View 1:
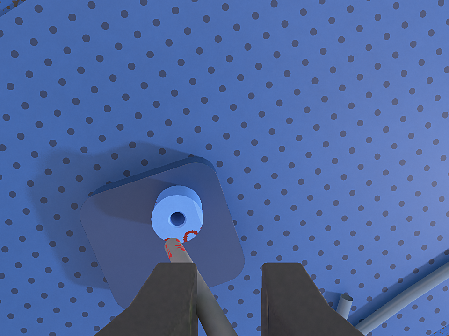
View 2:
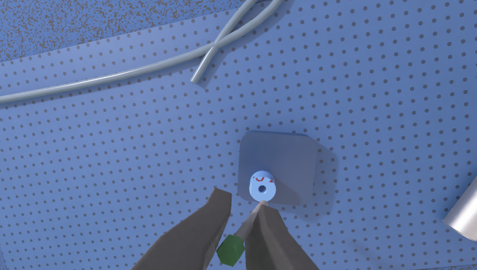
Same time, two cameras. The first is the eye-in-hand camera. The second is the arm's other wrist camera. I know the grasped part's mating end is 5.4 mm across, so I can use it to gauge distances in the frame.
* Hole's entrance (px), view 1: [177, 219]
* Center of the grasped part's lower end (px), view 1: [172, 245]
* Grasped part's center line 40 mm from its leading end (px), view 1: [213, 319]
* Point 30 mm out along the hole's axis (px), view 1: [173, 253]
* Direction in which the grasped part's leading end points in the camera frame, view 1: [-0.36, -0.21, 0.91]
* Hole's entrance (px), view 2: [262, 189]
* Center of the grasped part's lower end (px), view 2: [263, 204]
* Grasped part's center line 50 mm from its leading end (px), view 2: [237, 240]
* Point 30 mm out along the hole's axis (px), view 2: [263, 208]
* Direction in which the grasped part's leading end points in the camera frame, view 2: [0.33, -0.03, 0.94]
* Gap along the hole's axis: 23.8 mm
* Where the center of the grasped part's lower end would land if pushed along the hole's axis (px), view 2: [263, 189]
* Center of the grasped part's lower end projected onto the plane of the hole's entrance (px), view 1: [175, 219]

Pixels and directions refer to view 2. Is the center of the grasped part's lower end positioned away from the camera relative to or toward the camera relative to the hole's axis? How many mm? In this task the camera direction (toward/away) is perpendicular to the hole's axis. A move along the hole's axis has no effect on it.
Away, 0.3 mm

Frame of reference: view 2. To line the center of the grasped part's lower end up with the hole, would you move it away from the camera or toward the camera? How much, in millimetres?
Toward, 0.3 mm

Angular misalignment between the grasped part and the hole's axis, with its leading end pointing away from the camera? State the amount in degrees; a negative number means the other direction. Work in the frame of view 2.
7.2

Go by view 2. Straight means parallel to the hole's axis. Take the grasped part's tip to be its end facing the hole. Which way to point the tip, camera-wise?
Toward the camera.

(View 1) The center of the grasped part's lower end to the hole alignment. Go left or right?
Right
